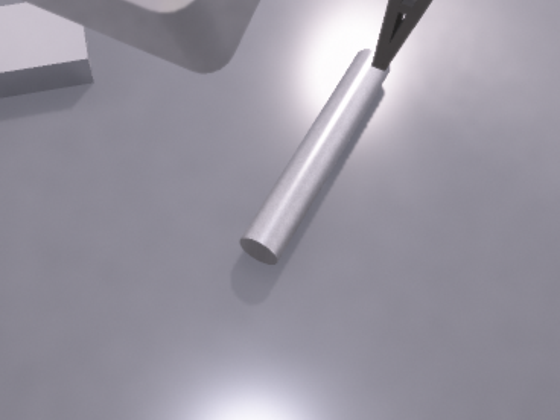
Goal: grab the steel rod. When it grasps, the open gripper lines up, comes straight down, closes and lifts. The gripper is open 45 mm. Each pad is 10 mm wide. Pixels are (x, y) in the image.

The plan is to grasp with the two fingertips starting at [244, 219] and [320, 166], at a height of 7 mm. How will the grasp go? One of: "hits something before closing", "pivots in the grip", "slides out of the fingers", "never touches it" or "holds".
hits something before closing
